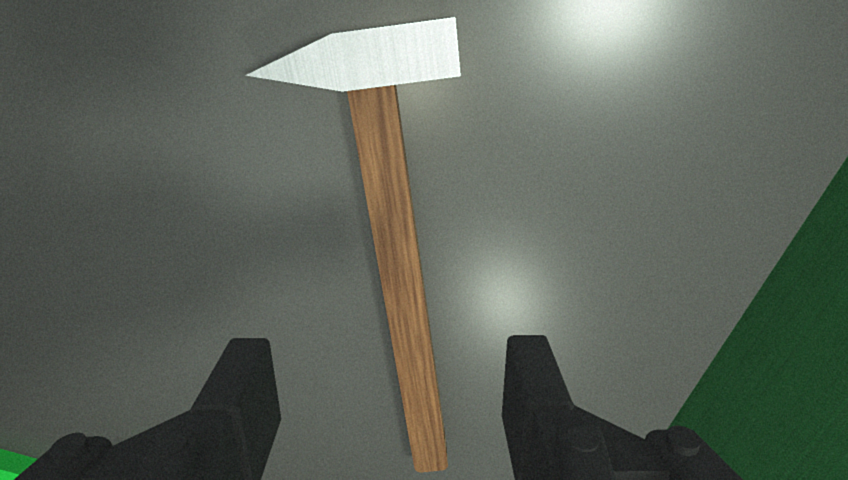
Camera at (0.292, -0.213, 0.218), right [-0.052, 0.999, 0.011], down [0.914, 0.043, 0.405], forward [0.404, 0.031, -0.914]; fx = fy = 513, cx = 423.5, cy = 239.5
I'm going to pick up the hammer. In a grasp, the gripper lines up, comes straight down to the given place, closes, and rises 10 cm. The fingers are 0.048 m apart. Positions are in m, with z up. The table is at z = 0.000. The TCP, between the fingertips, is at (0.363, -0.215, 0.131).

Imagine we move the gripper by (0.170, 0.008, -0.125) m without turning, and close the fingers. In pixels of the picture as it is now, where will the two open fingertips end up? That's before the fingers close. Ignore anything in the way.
(364, 476) and (449, 475)

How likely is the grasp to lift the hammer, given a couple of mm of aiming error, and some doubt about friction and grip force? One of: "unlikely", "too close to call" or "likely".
unlikely
